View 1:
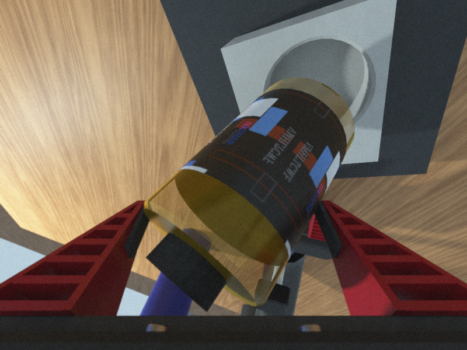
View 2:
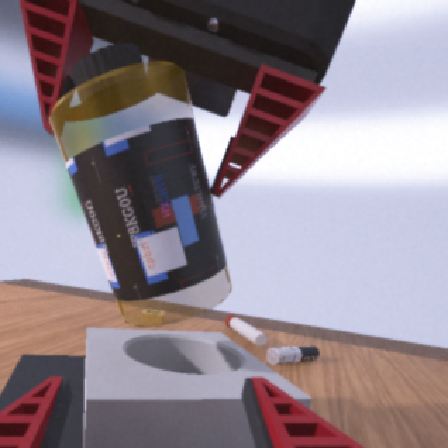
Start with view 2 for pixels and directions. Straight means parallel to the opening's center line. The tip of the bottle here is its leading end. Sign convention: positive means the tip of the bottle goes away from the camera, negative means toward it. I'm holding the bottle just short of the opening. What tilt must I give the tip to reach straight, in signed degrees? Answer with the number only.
-9
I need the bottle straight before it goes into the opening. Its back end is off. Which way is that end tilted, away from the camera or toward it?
Toward the camera.
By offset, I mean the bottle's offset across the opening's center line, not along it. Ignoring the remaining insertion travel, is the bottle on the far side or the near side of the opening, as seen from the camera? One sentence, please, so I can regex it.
It is on the near side.
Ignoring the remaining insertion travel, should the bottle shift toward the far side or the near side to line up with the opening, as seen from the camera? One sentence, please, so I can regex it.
It should shift toward the far side.
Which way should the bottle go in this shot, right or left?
It should go right.
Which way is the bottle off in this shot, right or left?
It's off to the left.
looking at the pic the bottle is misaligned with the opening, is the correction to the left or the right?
to the right
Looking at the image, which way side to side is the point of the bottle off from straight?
Right
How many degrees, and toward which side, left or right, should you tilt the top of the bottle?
22 degrees, right
